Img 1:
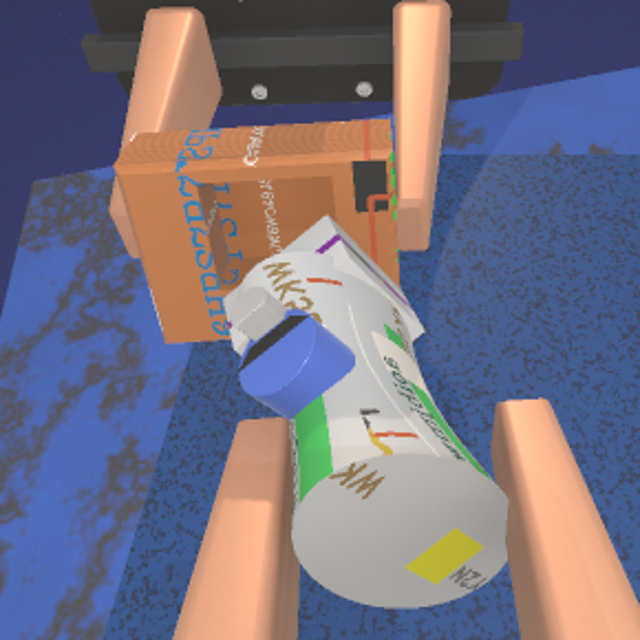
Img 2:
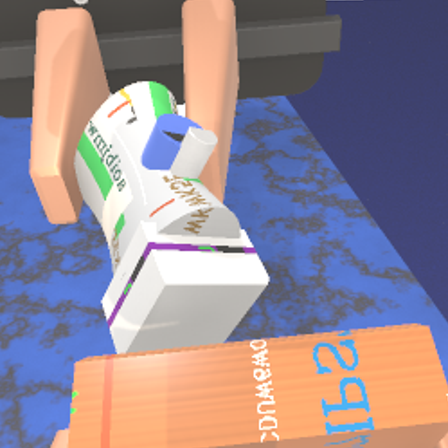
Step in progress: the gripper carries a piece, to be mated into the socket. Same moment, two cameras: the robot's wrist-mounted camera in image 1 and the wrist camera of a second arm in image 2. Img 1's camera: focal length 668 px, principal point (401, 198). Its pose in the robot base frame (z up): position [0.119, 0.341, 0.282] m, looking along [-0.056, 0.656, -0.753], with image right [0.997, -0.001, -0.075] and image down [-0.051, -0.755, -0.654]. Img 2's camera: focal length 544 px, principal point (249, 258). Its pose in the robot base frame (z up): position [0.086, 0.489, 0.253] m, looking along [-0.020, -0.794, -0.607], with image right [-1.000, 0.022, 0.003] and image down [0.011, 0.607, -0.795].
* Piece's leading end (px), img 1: (314, 289)
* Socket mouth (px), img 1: (273, 235)
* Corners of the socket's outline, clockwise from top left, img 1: (196, 184), (331, 175), (342, 282), (220, 290)
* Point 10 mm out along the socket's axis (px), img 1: (267, 265)
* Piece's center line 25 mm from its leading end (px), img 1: (352, 382)
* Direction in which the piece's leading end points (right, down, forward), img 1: [-0.35, -0.48, 0.80]
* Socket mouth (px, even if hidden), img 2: (246, 380)
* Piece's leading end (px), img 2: (195, 320)
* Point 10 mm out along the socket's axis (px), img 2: (241, 330)
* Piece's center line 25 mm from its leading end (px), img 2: (158, 230)
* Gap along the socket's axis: 14.7 mm
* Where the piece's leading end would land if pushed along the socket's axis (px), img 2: (198, 391)
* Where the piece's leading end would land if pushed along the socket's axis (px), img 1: (318, 245)
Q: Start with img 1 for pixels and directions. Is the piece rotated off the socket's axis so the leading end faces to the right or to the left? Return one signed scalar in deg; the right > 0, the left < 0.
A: -16.7
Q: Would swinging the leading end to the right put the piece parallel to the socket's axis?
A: Yes
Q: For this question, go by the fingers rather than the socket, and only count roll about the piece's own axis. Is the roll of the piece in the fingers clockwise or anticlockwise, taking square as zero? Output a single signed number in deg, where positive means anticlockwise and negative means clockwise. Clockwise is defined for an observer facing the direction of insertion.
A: +31.9
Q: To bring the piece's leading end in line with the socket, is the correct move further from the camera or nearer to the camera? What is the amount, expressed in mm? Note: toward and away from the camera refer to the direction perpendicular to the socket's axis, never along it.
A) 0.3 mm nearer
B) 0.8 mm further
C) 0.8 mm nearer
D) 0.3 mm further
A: C
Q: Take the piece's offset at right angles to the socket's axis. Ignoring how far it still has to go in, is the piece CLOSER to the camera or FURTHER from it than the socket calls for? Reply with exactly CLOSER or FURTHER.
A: FURTHER
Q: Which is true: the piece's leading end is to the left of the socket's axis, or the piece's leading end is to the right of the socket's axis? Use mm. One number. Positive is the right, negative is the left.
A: +9.4
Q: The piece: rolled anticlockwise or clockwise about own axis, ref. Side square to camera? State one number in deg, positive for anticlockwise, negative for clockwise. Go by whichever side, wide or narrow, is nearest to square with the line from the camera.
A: +20.8
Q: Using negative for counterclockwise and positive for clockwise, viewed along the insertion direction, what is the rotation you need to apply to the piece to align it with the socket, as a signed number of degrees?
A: +32.0°
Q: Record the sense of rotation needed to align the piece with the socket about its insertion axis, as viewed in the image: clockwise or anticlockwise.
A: clockwise
